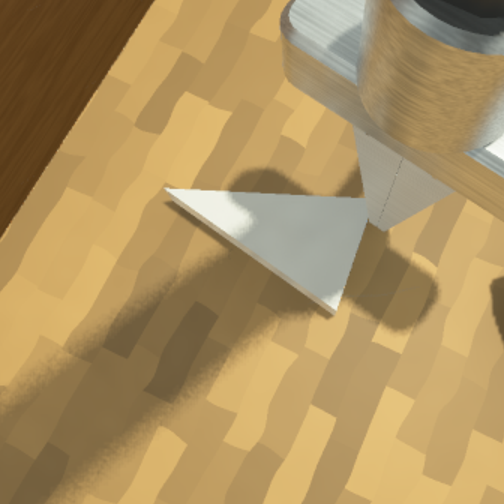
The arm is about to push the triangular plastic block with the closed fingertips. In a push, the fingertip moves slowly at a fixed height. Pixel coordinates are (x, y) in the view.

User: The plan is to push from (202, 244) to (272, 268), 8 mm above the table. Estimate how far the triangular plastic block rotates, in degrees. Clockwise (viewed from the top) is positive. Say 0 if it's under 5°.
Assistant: 0
